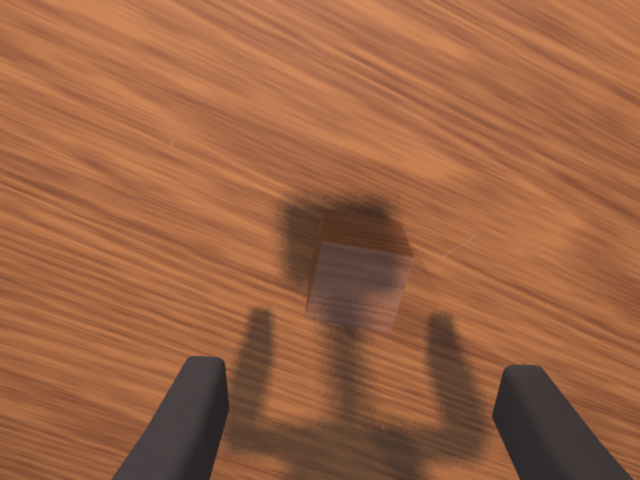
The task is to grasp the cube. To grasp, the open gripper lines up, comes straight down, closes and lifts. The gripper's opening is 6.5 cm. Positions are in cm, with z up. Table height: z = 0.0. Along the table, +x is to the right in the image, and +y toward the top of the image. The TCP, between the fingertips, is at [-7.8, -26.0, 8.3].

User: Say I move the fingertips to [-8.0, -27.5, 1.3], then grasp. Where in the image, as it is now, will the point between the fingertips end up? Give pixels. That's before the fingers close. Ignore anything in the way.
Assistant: [343, 289]

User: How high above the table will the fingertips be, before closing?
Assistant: 1.3 cm

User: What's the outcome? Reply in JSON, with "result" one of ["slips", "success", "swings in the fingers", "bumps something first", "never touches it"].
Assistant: {"result": "success"}

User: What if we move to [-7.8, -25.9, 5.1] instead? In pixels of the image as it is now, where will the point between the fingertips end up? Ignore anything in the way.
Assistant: [353, 310]

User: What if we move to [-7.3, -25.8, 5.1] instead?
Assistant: [371, 306]
